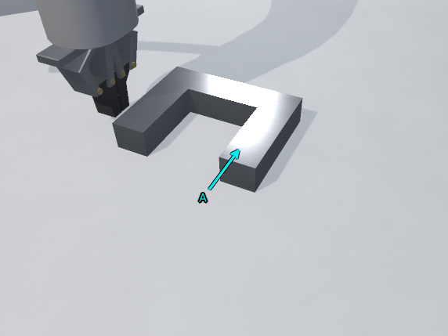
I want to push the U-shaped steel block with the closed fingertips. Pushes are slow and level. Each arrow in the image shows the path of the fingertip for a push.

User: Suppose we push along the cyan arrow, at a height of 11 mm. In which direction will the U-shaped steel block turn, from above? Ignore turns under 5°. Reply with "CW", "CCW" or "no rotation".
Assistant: CCW

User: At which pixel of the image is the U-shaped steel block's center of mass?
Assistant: (216, 116)

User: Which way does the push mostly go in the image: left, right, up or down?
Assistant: up

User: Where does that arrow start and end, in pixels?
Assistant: From (209, 188) to (237, 150)
